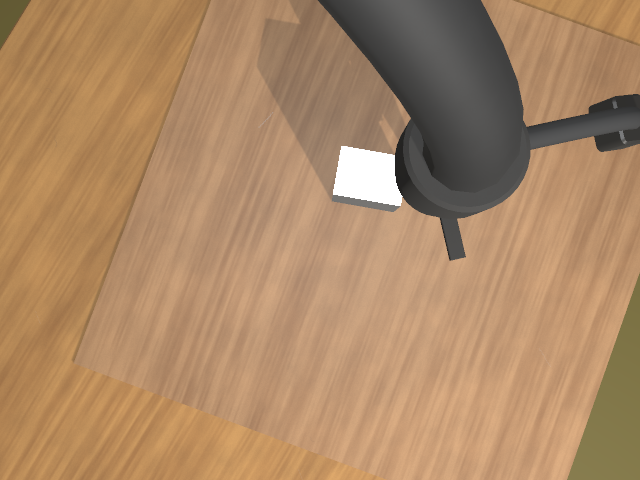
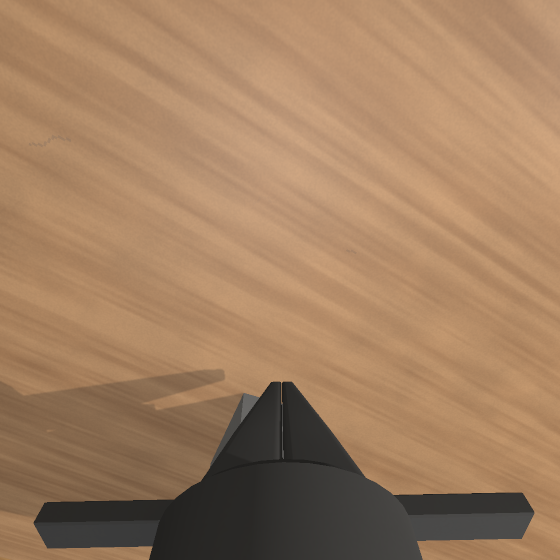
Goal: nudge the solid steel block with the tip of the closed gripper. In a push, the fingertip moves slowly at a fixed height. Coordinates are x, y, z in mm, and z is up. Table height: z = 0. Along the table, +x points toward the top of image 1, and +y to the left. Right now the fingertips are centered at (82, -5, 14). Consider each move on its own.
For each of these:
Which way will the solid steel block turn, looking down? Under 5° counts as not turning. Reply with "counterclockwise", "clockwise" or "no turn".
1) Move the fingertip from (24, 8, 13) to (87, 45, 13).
counterclockwise
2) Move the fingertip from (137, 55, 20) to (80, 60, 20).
counterclockwise
